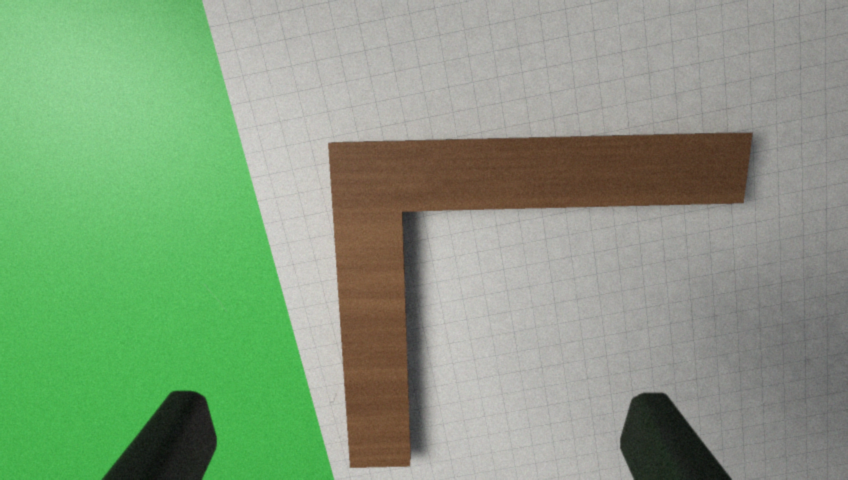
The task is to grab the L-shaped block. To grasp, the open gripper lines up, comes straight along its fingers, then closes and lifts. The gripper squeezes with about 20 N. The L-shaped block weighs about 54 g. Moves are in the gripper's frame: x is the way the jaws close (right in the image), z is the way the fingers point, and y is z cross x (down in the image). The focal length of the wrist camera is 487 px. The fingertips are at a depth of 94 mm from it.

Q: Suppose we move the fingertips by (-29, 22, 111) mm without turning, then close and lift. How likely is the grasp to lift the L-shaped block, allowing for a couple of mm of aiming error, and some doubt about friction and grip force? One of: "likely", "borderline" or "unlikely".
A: likely

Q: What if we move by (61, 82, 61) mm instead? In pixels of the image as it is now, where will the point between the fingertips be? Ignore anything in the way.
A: (577, 443)

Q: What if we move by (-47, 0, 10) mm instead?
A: (195, 381)

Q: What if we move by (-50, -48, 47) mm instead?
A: (204, 110)

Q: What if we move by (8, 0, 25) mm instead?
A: (453, 337)

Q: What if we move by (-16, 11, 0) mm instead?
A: (340, 459)

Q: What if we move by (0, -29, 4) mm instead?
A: (420, 282)
